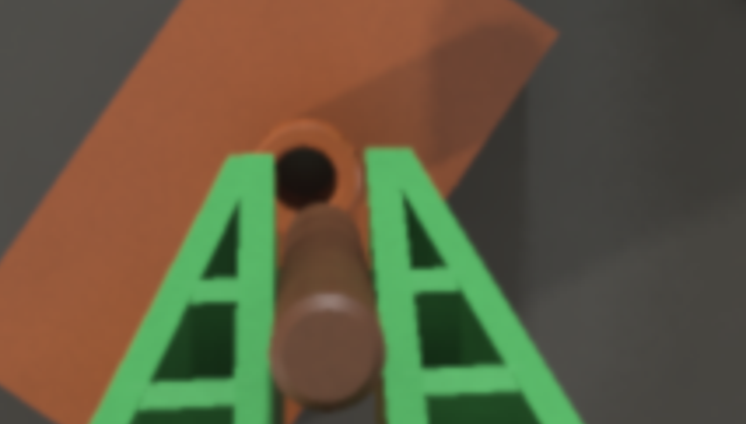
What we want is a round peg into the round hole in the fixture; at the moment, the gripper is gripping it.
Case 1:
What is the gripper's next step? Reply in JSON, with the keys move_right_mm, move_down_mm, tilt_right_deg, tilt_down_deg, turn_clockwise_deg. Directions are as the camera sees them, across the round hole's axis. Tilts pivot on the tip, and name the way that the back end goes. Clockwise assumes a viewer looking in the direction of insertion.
{"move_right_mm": -1.6, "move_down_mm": -2.0, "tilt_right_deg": 0, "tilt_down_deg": 0, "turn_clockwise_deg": 0}
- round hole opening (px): [304, 180]
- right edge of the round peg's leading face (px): [351, 240]
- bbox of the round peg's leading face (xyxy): [293, 211, 351, 269]
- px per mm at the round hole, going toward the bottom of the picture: 10.4
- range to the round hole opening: 21.5 cm
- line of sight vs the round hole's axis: 4 degrees
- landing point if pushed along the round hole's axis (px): [320, 201]
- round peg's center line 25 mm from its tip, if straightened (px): [324, 276]
